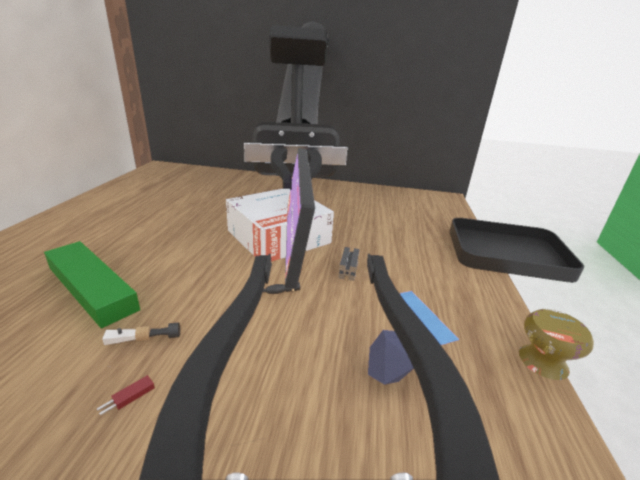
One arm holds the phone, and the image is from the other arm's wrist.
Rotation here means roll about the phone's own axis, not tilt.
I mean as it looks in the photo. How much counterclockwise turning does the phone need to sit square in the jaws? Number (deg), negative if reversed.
9
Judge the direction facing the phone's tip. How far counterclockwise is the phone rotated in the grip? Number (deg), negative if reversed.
-9
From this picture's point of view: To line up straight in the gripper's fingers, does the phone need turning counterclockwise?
Yes
